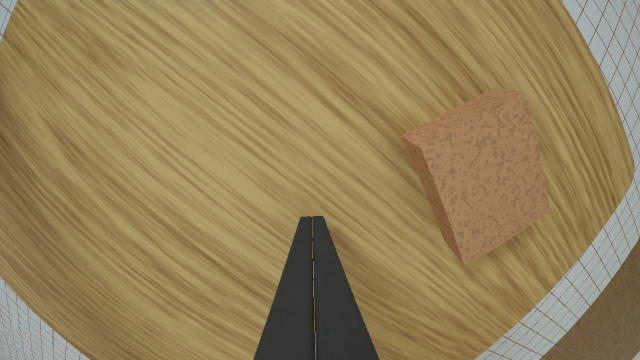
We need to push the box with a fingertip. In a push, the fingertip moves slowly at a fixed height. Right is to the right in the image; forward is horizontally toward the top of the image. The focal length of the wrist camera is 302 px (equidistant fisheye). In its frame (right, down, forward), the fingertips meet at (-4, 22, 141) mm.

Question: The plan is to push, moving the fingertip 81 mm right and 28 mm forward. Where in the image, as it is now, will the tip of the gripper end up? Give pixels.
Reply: (477, 170)

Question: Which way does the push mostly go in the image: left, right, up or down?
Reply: right

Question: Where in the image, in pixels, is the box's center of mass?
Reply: (483, 175)

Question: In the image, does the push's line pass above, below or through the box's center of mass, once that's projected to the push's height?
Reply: Through it

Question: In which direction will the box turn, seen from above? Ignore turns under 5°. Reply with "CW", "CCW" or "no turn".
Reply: no turn
